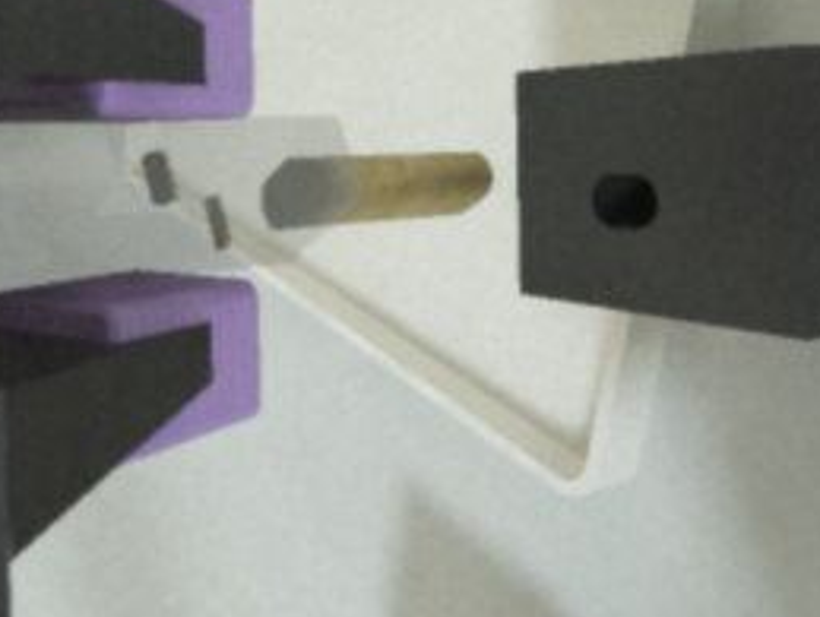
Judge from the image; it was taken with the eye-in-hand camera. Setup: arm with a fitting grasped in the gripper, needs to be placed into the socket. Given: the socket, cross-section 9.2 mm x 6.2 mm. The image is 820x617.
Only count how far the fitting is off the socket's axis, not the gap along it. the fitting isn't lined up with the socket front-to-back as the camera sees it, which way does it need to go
forward, toward the camera
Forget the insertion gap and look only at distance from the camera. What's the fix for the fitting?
Move it toward the camera.
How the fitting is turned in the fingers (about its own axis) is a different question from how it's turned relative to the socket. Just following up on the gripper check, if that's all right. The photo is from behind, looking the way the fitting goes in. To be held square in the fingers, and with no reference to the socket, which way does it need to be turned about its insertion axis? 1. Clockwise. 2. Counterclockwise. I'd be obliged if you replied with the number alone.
1
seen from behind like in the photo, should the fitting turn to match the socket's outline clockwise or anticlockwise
clockwise
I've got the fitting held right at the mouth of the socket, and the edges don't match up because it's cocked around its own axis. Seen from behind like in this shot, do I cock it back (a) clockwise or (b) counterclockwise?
a
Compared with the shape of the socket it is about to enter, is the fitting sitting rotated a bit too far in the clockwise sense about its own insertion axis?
No
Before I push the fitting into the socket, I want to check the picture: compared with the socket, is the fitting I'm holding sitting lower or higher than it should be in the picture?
higher
